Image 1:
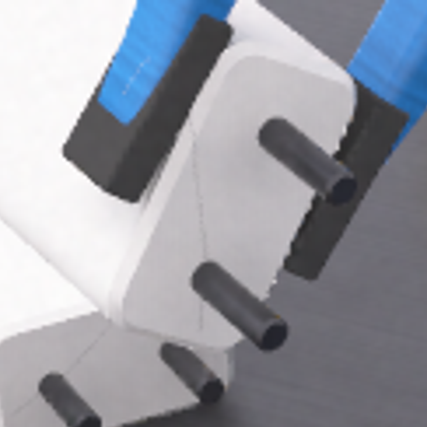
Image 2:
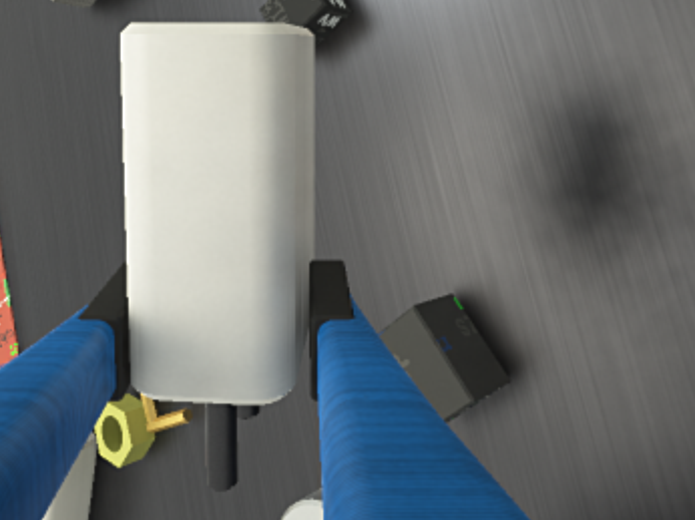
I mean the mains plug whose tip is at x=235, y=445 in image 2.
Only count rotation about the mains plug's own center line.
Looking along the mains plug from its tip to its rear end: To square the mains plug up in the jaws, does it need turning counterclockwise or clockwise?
clockwise
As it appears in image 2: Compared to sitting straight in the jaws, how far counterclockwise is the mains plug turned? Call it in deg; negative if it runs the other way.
-6
